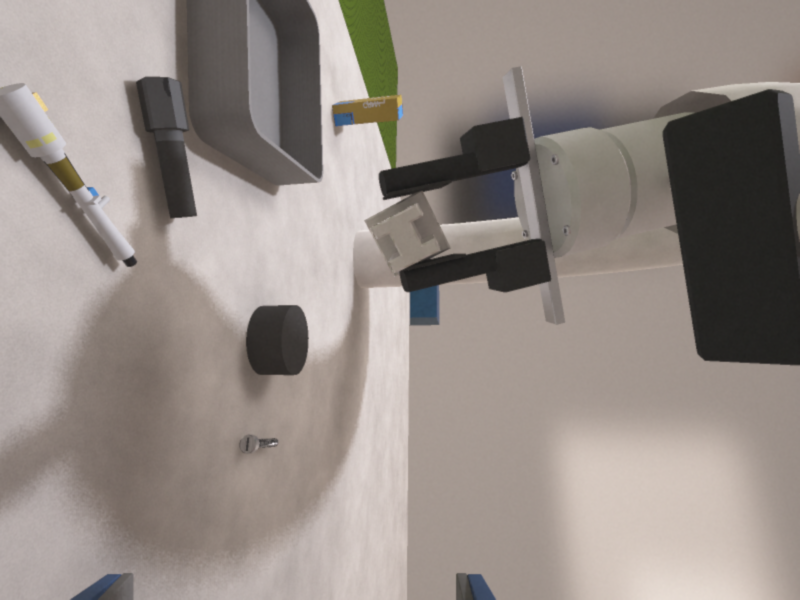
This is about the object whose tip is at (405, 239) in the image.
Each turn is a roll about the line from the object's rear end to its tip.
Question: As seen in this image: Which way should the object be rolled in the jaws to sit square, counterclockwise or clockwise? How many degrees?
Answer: 15 degrees clockwise
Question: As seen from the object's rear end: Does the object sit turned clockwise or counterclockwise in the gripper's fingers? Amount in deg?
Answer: 15 degrees clockwise
